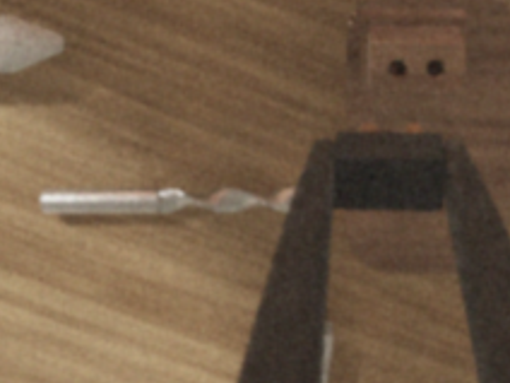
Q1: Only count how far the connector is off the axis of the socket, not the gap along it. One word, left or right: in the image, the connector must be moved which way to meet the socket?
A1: right
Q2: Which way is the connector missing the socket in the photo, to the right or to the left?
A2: It's missing it to the left.
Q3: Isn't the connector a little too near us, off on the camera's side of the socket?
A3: Yes
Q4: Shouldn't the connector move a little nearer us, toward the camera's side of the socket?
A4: No
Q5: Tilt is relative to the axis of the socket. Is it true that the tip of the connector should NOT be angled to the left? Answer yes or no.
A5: no
